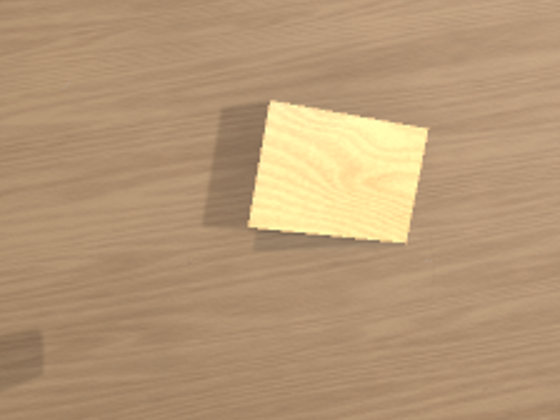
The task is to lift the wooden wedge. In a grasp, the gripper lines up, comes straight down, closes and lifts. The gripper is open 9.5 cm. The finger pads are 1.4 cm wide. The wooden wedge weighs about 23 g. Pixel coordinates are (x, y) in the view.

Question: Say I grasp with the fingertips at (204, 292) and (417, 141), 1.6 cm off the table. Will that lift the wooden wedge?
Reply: No
